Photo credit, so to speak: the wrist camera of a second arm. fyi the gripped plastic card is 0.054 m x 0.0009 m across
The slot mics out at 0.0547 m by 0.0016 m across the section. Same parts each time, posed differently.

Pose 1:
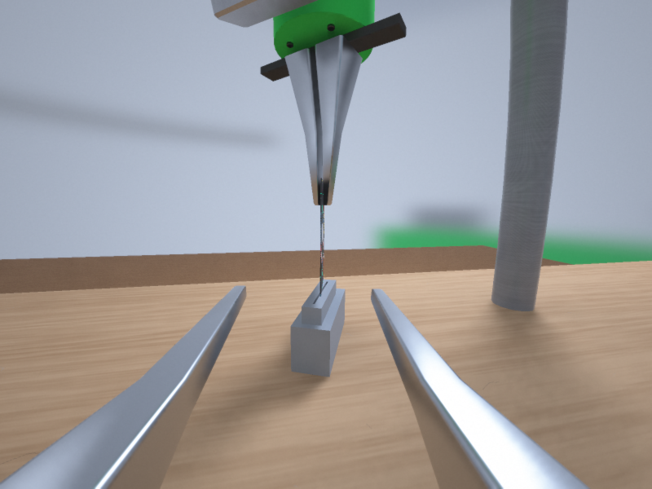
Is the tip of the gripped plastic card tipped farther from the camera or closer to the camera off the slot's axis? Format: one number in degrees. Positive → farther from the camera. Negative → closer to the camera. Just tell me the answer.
0
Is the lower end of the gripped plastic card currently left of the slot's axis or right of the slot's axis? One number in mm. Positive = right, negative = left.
0.7
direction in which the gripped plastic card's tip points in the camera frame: [-0.01, 0.99, 0.17]

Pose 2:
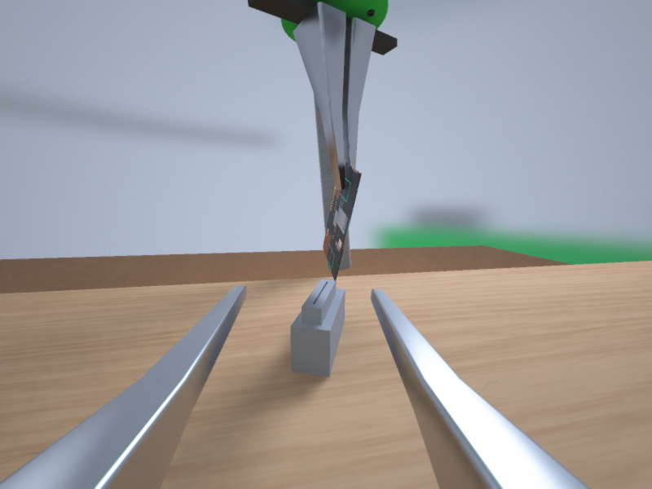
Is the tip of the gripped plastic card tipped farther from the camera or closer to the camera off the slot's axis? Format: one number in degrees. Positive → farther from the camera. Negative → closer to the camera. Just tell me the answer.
18
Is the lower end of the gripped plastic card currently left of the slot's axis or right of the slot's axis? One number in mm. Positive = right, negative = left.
6.0
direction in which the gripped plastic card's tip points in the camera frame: [-0.18, 0.87, 0.45]

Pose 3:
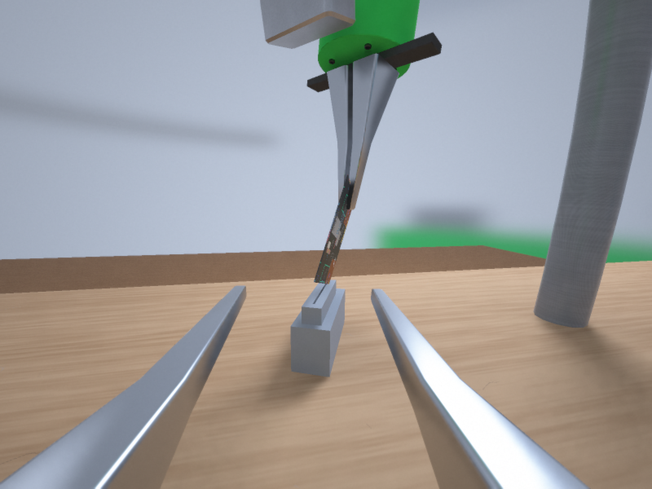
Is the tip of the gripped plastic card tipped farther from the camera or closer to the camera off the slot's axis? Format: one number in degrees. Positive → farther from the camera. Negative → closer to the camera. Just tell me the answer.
-16
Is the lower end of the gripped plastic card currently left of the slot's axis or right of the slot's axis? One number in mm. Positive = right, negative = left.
0.8
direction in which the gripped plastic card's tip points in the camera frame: [-0.30, 0.95, -0.11]

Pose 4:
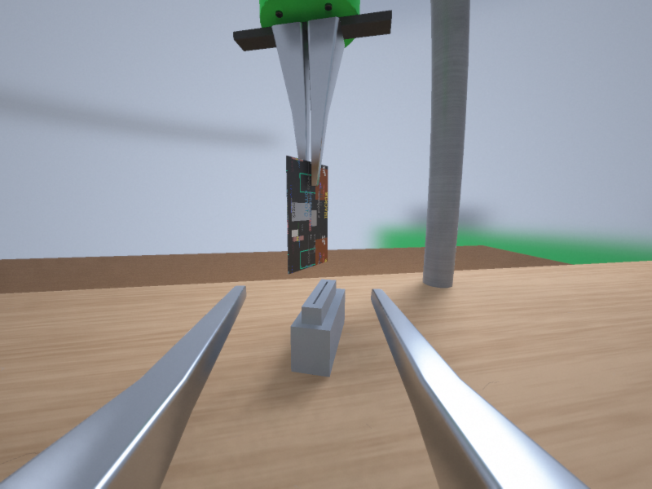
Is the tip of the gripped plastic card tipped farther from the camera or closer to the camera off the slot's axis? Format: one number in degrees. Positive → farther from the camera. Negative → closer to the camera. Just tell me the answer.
-1
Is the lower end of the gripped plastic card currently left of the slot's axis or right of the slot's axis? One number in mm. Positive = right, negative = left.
-9.9
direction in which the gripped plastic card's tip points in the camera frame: [-0.01, 0.99, 0.15]

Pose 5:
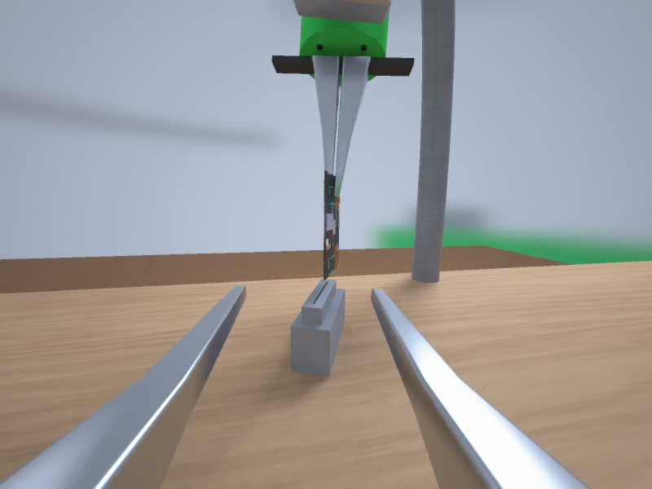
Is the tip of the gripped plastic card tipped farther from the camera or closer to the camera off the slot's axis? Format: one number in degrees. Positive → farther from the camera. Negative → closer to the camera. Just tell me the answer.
-2
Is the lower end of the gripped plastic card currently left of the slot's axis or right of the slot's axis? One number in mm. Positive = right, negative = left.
9.2
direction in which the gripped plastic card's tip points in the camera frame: [-0.01, 0.99, 0.14]

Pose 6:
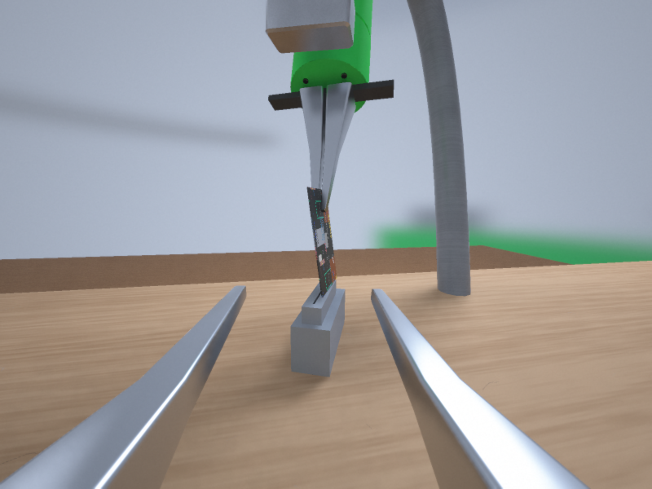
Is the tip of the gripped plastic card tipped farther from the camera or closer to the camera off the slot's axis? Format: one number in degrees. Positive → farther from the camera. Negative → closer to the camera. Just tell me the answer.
-2
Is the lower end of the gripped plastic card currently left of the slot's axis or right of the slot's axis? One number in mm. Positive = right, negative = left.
7.7
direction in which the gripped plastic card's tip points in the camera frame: [0.13, 0.98, 0.14]

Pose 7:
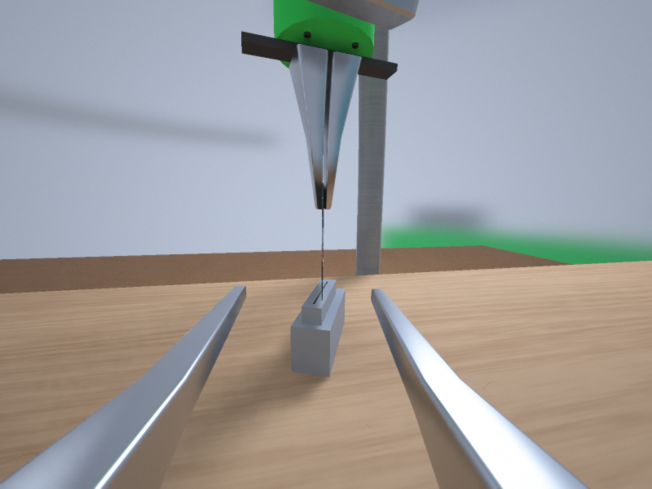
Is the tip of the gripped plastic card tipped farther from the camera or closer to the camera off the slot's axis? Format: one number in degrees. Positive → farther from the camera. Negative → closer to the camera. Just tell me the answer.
0
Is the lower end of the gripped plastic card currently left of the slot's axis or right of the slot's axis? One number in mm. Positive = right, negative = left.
1.0
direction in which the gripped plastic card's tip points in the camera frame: [-0.01, 0.99, 0.17]
